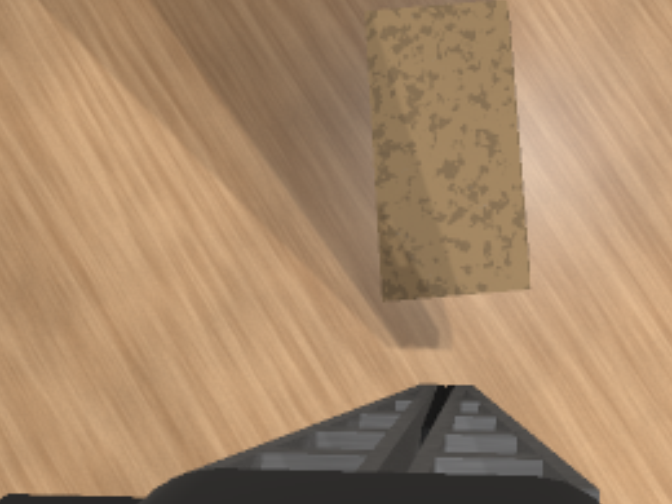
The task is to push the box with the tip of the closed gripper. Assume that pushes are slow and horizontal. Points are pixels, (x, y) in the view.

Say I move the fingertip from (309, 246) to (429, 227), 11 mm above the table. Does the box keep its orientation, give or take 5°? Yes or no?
No
